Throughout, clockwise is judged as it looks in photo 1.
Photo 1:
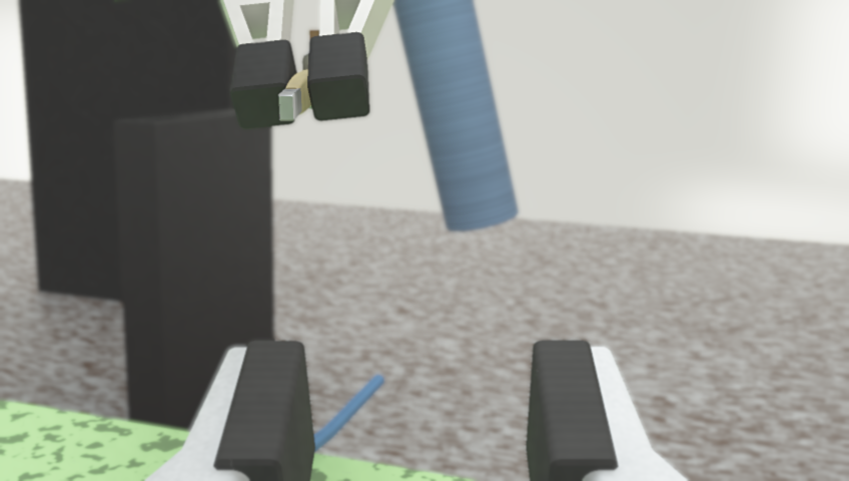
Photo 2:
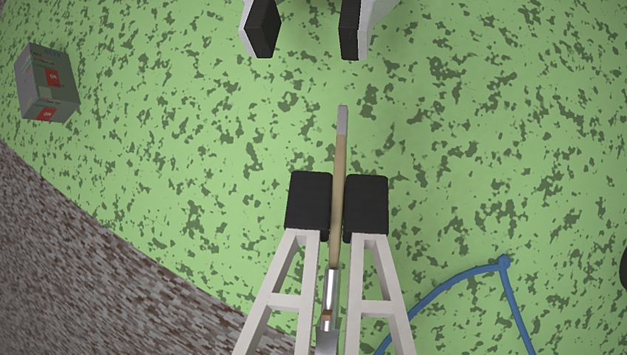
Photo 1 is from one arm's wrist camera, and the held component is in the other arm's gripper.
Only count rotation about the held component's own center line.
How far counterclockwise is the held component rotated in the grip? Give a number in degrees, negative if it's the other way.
-6

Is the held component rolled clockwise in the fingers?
Yes
